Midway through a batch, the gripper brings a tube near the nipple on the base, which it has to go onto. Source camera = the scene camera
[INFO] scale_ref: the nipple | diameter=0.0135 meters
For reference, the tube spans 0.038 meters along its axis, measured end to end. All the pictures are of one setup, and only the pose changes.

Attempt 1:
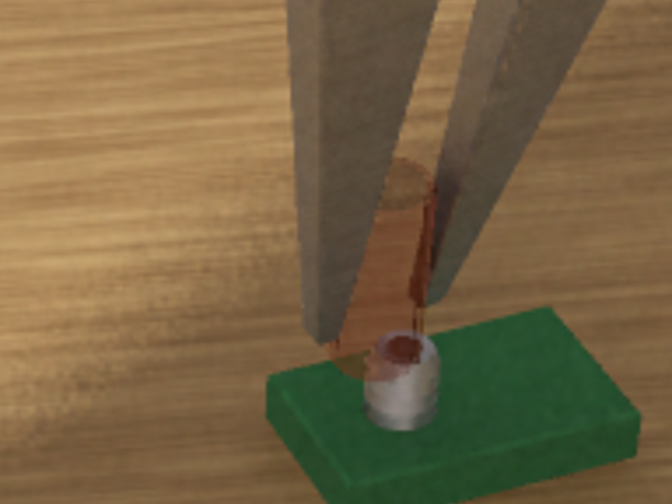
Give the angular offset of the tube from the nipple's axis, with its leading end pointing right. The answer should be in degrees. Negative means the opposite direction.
0

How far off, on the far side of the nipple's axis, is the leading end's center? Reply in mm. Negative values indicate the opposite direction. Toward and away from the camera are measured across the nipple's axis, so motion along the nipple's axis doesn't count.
-4.3
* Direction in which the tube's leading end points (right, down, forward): [0.06, 0.69, 0.72]

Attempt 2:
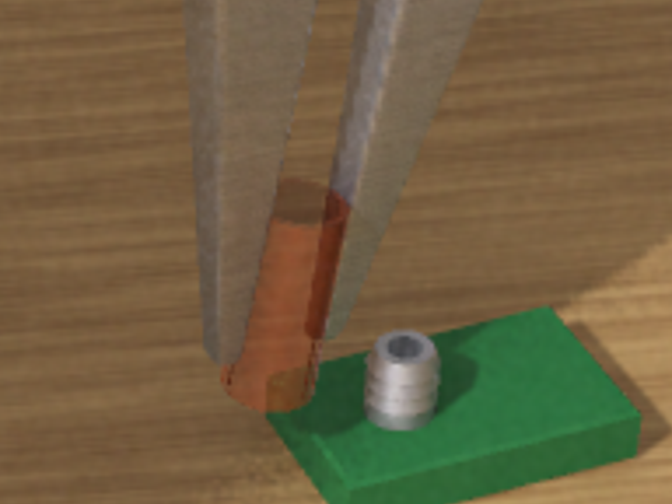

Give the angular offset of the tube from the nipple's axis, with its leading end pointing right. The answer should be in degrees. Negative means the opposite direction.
-7

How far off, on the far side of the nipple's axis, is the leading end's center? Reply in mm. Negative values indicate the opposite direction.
-15.8
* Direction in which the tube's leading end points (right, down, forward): [-0.07, 0.78, 0.62]

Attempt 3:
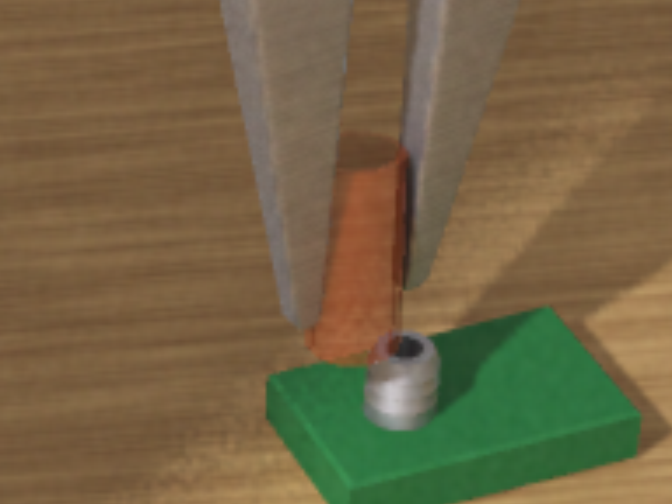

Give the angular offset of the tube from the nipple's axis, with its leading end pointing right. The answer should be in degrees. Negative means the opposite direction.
+2

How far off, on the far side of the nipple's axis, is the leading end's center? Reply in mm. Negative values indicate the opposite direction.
-7.6
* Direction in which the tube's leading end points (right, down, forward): [0.07, 0.83, 0.56]

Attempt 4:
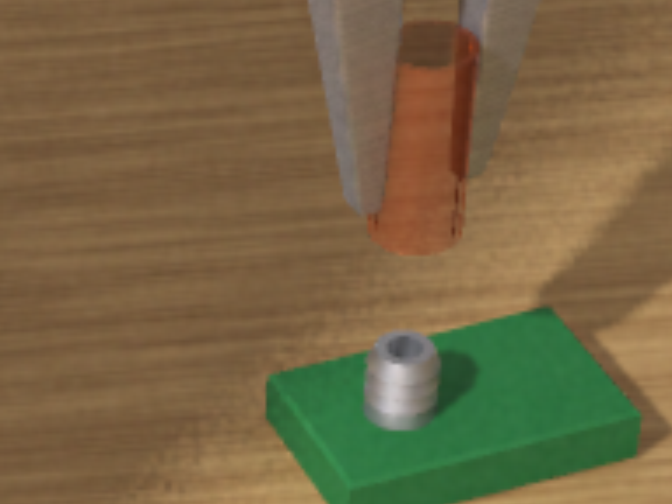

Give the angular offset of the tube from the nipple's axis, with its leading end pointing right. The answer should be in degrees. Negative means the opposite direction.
0

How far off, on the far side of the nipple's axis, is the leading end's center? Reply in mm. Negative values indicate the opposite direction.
0.0
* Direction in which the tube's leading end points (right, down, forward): [0.05, 0.74, 0.67]

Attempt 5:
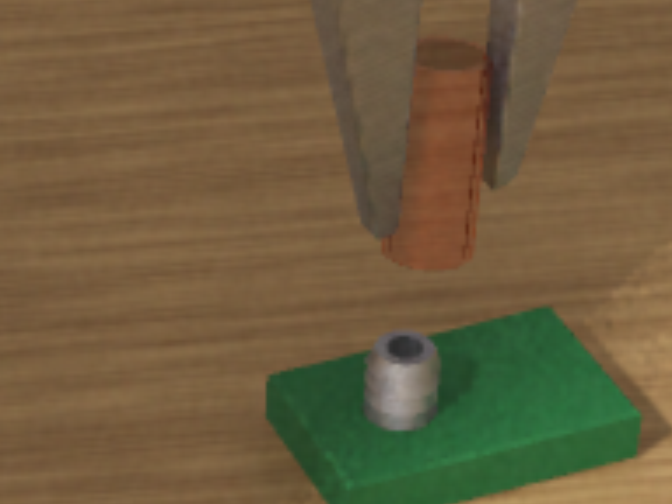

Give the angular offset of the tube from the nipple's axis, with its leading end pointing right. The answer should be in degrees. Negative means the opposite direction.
0

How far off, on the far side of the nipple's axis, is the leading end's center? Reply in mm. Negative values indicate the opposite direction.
+11.9
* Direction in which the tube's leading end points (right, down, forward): [0.01, 0.85, 0.53]

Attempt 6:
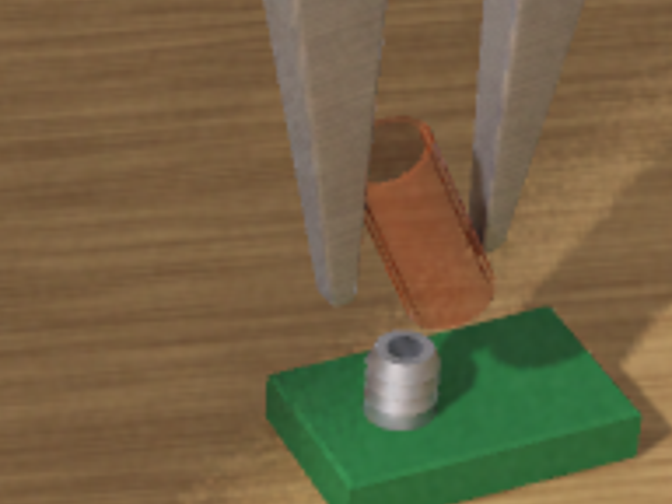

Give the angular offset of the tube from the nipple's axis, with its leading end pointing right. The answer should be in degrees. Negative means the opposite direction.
+20

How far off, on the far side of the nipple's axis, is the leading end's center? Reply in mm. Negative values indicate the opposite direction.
-2.1
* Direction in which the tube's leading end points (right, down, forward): [0.43, 0.57, 0.71]

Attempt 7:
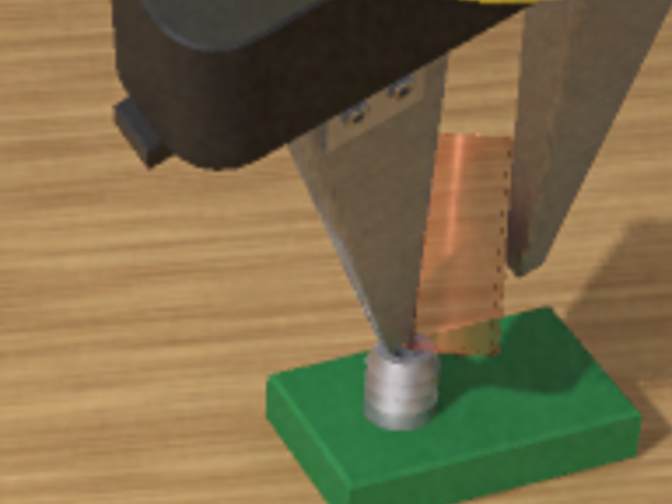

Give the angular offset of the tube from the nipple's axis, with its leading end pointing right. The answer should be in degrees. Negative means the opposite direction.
0

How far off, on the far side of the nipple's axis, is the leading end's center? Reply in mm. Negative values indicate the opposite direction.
-10.4
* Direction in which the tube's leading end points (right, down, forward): [-0.06, 0.98, 0.16]

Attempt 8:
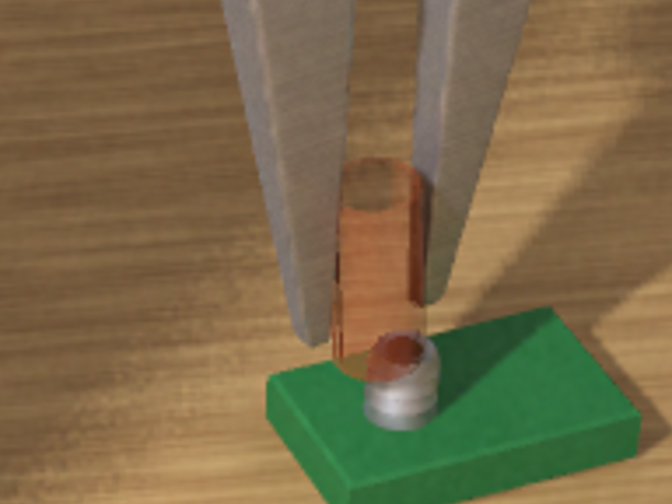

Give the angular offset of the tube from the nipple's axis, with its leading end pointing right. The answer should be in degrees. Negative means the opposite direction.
+5

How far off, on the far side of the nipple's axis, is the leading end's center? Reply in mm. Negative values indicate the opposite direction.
-3.4
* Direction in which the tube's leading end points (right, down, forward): [0.15, 0.70, 0.70]
